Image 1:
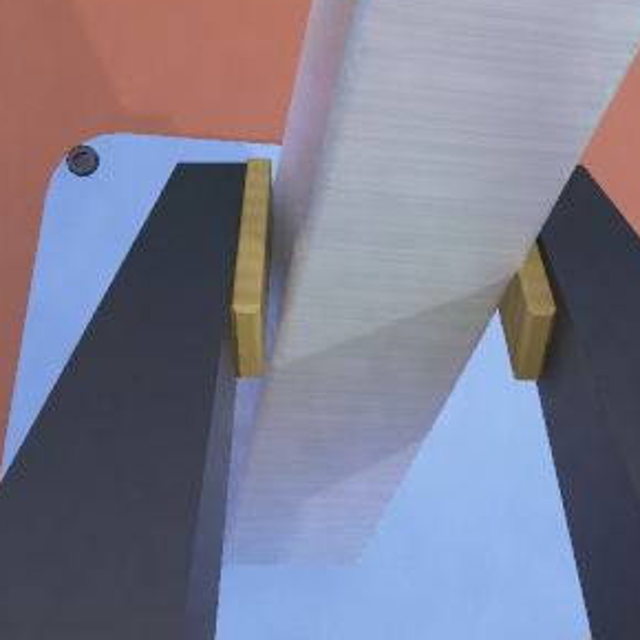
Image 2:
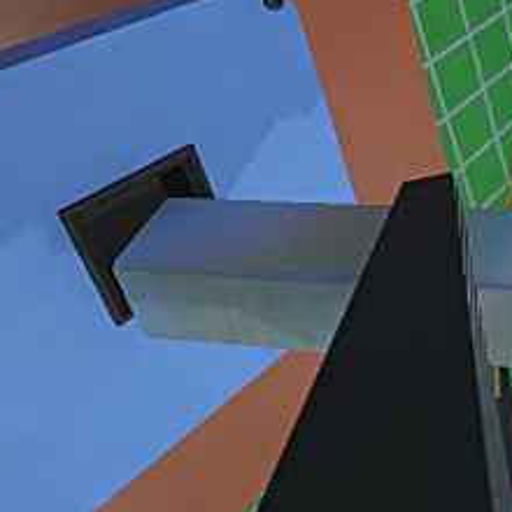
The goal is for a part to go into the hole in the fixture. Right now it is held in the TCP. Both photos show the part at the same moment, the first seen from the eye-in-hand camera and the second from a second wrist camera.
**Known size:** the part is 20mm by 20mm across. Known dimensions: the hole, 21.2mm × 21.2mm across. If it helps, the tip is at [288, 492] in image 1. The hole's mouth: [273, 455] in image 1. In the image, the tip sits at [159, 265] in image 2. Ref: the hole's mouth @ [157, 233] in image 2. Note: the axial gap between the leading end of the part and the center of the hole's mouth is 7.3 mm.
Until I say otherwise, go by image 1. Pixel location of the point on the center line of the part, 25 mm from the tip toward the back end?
[318, 406]
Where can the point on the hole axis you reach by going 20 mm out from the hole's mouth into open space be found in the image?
[266, 470]
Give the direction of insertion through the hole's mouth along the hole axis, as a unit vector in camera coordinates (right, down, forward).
[0.01, 0.28, 0.96]
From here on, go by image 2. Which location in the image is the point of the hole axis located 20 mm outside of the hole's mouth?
[203, 261]
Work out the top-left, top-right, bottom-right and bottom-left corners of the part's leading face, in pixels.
[170, 194], [198, 265], [147, 341], [110, 266]
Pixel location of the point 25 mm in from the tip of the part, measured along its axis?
[276, 272]
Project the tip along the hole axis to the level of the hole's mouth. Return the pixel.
[144, 255]
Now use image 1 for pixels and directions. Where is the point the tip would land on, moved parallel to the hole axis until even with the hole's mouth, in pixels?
[289, 485]
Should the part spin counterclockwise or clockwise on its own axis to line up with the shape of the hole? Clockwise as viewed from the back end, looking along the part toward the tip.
clockwise
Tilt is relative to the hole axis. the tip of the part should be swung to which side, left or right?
right
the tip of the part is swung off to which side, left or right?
left
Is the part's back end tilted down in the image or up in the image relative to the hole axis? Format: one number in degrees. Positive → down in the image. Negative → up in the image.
-30
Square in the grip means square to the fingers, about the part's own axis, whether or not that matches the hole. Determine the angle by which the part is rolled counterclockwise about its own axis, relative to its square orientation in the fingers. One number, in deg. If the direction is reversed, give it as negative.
3
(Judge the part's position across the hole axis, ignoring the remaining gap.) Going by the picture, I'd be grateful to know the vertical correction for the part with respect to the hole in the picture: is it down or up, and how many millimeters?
Up, 4 mm
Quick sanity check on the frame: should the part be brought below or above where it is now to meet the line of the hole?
Above
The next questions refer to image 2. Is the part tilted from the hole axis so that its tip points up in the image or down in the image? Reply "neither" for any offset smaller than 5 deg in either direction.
neither
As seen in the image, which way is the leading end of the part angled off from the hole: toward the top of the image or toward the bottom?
bottom
